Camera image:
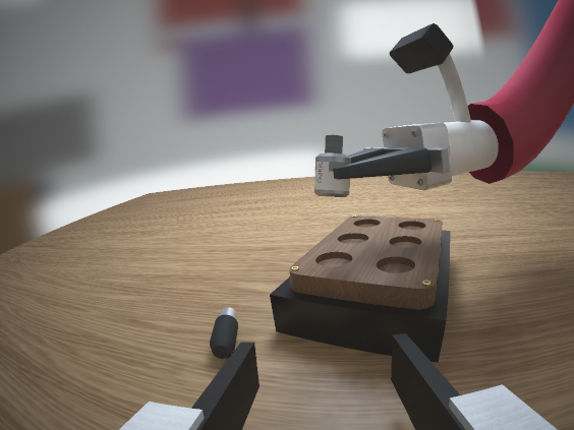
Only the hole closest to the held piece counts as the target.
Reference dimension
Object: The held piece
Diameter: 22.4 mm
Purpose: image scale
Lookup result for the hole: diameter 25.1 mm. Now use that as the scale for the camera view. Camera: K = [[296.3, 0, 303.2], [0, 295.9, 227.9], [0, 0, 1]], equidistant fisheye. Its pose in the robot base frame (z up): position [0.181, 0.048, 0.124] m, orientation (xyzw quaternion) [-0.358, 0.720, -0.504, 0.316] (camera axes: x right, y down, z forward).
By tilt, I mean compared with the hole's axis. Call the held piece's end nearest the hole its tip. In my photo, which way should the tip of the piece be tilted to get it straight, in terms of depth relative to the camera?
Away from the camera

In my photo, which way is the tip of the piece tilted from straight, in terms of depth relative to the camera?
Toward the camera

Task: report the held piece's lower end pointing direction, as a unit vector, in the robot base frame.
[-0.06, 0.20, -0.98]

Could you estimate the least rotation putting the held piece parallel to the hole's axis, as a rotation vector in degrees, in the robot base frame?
[-12, -4, 0]

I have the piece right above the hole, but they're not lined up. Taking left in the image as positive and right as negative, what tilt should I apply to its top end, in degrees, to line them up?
7°

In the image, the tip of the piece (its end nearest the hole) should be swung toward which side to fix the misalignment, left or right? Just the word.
right

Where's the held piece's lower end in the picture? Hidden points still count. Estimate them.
[331, 196]

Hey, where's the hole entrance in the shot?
[333, 258]

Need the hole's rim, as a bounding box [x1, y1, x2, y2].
[315, 251, 352, 266]

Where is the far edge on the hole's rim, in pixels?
[333, 251]

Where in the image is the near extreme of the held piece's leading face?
[332, 196]

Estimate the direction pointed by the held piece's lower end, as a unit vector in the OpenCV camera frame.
[-0.04, 0.99, 0.14]

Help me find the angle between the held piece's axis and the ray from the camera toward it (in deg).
89

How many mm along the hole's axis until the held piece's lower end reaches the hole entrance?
42.8 mm

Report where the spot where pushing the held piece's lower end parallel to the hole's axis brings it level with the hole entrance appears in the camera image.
[335, 258]

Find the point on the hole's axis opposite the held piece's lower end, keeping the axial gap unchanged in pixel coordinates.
[329, 196]
